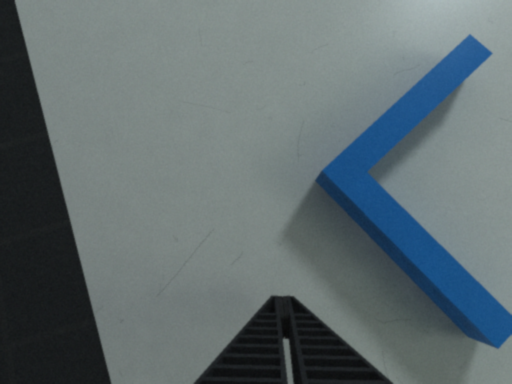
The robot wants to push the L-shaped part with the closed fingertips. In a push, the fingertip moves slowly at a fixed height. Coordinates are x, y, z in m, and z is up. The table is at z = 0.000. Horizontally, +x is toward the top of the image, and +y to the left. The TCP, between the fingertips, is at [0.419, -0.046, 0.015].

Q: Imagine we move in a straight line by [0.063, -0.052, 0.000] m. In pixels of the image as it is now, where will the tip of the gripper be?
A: [382, 178]

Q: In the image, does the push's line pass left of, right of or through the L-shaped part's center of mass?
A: Left of it

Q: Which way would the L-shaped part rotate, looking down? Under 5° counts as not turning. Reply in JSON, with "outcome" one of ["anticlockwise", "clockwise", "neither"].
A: {"outcome": "clockwise"}

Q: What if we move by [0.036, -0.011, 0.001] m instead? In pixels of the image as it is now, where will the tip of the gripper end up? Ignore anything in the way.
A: [303, 230]
